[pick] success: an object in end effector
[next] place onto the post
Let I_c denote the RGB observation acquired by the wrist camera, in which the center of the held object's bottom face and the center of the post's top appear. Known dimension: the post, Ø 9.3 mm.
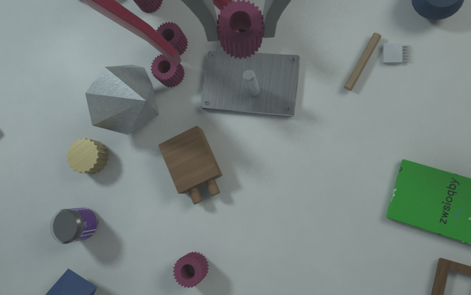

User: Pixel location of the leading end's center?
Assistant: (241, 38)
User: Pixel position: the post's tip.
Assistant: (248, 75)
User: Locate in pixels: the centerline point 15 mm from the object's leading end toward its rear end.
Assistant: (240, 26)
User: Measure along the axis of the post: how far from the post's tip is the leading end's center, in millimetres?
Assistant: 61 mm
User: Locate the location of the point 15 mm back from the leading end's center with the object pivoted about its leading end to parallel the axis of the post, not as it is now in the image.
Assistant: (237, 26)
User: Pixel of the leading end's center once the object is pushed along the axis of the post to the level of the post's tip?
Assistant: (252, 74)
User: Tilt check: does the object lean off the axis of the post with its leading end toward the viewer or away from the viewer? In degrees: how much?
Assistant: 3° away
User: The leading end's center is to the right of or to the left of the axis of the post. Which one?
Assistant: right
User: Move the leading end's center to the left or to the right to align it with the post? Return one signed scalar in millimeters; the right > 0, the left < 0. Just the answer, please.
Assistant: -3
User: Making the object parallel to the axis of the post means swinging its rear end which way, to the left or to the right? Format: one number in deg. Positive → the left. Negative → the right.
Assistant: 7
